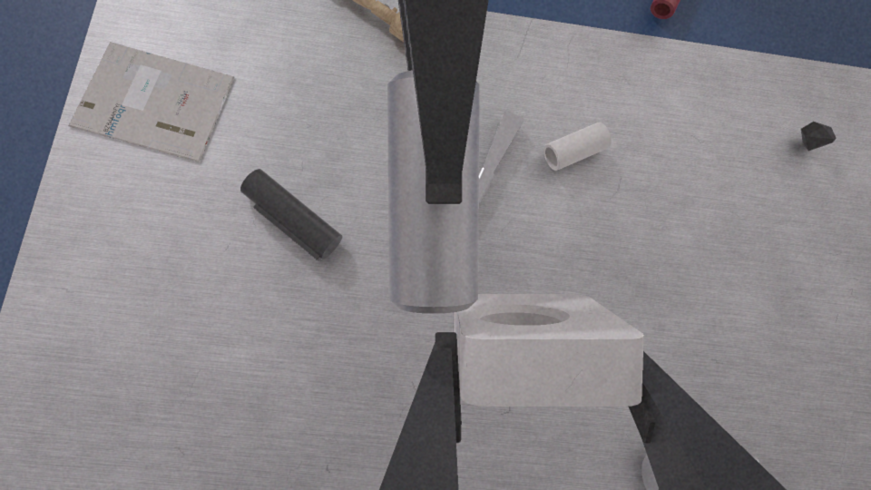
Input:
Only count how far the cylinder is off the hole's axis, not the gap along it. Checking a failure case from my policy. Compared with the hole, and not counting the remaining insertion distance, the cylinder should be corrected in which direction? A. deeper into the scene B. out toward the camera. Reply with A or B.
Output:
A
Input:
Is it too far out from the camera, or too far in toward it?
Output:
Too far in toward the camera, 17.7 mm.
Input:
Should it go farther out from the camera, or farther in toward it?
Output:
Farther out from the camera, 17.7 mm.
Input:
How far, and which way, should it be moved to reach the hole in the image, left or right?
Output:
22.6 mm right
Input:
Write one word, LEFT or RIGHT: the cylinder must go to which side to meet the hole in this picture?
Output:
RIGHT
